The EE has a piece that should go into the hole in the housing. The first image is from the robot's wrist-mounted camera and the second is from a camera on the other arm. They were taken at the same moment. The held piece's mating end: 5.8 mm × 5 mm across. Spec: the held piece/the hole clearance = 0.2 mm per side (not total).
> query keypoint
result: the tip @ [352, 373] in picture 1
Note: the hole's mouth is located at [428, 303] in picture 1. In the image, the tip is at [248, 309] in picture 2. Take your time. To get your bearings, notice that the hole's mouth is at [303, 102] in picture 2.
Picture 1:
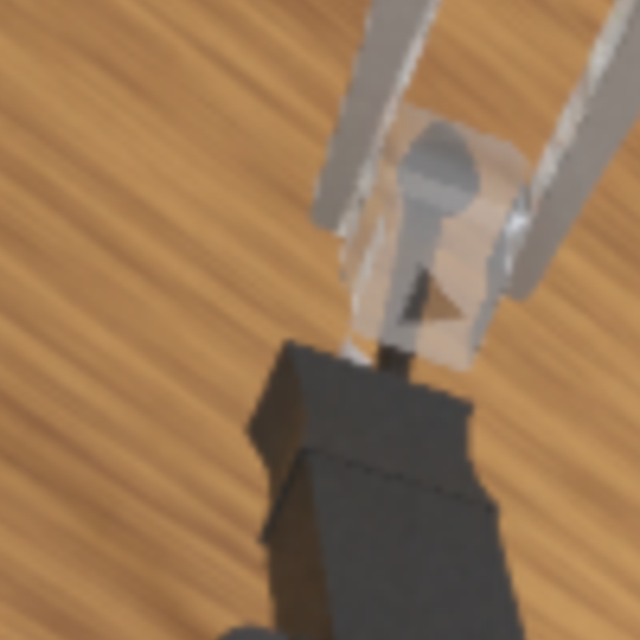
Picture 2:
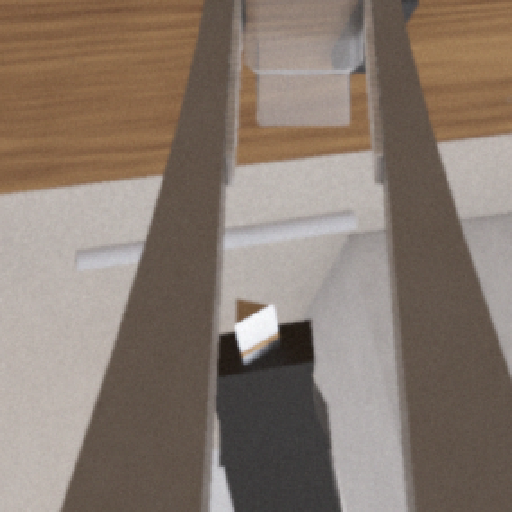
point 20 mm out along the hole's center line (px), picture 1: [418, 423]
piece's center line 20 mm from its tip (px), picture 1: [378, 518]
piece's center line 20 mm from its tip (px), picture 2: [272, 428]
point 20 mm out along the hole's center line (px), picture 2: [305, 227]
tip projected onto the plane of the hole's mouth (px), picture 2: [242, 133]
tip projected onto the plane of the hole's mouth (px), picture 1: [373, 205]
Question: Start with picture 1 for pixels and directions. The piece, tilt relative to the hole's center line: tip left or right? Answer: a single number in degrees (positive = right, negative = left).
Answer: -9
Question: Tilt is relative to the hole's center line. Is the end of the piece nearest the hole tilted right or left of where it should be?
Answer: left
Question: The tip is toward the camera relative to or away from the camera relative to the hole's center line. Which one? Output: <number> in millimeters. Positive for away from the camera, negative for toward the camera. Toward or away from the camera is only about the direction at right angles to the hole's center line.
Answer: -8.6
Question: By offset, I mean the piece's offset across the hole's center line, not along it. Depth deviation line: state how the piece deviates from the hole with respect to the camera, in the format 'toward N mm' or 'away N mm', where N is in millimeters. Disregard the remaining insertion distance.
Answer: toward 8.6 mm
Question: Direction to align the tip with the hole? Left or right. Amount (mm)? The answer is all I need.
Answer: right, 5.7 mm
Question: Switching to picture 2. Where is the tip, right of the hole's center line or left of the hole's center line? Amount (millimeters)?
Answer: left, 7.8 mm
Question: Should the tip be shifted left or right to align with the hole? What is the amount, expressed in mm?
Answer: right, 7.8 mm
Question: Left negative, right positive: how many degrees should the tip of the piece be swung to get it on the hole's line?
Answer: 8°
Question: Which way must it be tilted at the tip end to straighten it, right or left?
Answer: right
